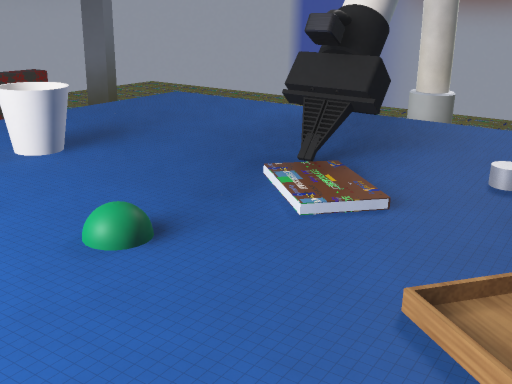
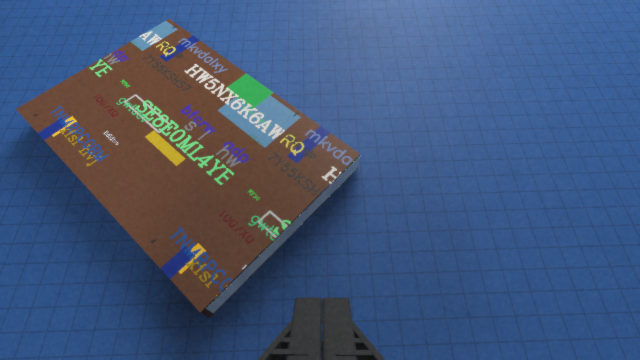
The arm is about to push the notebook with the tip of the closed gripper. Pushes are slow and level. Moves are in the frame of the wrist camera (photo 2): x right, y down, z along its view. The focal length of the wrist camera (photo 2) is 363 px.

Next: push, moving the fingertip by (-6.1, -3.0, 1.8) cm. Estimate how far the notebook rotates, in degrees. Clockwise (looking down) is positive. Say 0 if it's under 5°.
19

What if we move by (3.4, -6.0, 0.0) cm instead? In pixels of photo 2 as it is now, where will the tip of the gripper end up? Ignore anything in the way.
(418, 136)
